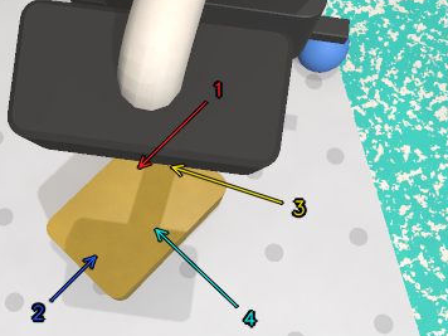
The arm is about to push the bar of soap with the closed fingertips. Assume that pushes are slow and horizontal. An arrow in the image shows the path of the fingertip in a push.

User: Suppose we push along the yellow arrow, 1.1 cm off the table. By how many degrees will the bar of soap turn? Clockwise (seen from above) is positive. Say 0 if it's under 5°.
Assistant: -29
